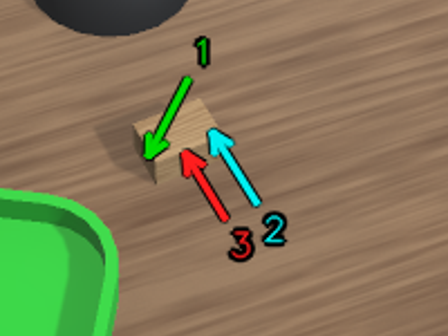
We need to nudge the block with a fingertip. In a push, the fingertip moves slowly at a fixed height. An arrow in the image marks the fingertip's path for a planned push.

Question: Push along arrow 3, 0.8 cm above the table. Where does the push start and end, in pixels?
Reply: From (224, 218) to (185, 153)

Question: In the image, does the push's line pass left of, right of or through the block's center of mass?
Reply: Through it

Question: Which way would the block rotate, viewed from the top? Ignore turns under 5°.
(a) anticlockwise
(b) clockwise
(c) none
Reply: c
